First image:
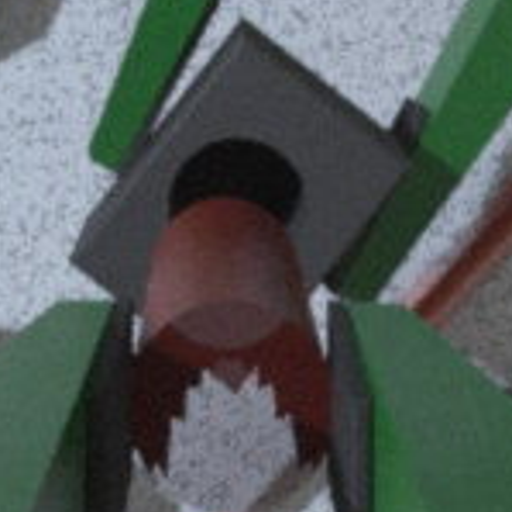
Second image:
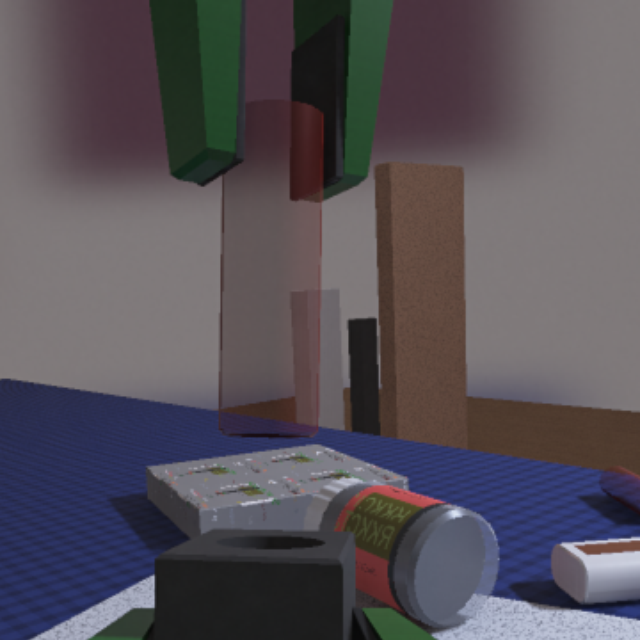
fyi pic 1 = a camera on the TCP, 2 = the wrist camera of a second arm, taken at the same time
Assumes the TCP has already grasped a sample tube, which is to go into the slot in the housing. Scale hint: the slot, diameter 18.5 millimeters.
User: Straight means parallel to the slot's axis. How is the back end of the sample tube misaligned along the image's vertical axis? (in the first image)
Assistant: Tilted up
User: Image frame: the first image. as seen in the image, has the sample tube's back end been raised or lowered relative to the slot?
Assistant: it's been raised.
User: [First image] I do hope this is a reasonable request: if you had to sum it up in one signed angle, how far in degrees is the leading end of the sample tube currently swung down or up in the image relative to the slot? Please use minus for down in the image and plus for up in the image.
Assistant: -3°
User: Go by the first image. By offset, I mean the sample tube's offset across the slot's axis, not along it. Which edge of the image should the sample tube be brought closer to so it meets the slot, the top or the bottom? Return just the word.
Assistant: top
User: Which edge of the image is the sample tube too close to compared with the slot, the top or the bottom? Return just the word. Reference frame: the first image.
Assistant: bottom
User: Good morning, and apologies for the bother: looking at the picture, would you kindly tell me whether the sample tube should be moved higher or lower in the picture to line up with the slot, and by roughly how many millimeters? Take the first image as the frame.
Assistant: Higher, by 4 mm
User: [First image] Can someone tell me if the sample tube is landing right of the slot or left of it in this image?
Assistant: It's landing left of it.
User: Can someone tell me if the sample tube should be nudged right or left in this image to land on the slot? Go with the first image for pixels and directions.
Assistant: It should be nudged right.
